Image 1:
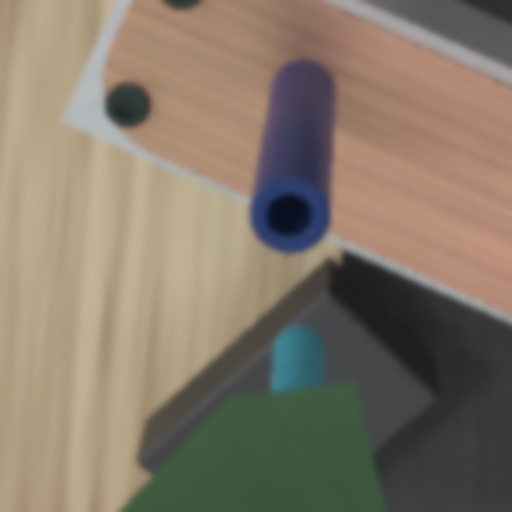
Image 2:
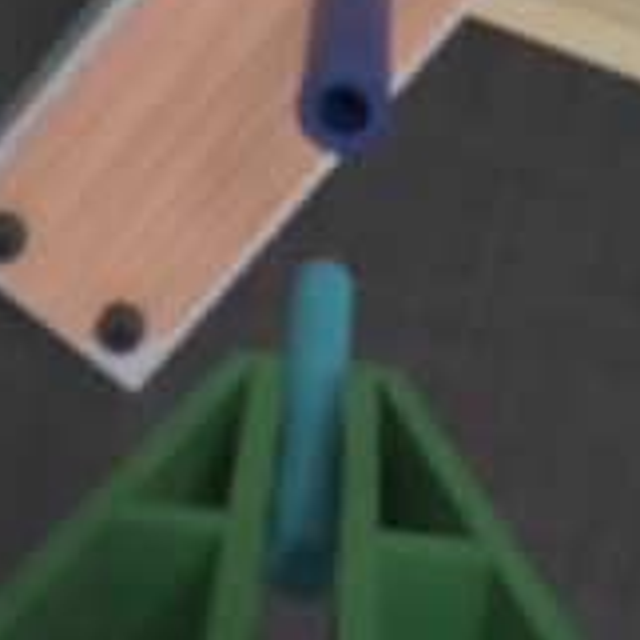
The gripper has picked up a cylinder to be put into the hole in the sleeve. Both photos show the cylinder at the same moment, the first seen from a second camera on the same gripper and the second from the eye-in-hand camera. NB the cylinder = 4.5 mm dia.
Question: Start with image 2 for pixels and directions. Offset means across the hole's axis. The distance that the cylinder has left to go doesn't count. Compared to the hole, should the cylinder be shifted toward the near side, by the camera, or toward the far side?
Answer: Toward the near side, 2.1 mm.
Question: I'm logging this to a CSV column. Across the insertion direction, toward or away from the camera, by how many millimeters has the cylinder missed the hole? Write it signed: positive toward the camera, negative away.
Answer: -2.1
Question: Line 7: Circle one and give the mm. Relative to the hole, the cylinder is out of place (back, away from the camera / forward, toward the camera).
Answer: Back, away from the camera, 2.1 mm
